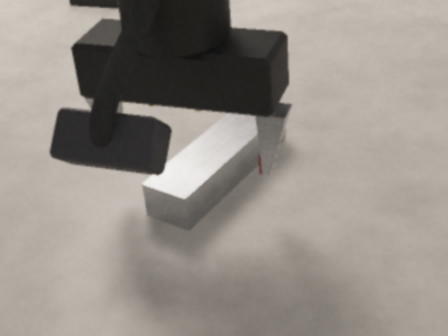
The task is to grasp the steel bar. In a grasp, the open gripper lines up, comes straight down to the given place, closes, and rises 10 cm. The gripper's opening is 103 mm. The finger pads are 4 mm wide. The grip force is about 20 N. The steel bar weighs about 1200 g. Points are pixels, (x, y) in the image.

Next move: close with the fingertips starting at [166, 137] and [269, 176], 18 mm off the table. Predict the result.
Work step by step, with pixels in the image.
Way in: clear.
The fingers overlap it by 10 mm from their tips.
Width at the pads: 38 mm
Once gripped, the pads press on it about 5° from head-on.
Weight: about 1200 g
Center of mass: [219, 159], 3 mm horizontally from the middle of where it's gripped
The pads can hold that.
Answer: It's held firmly, and lifts cleanly.
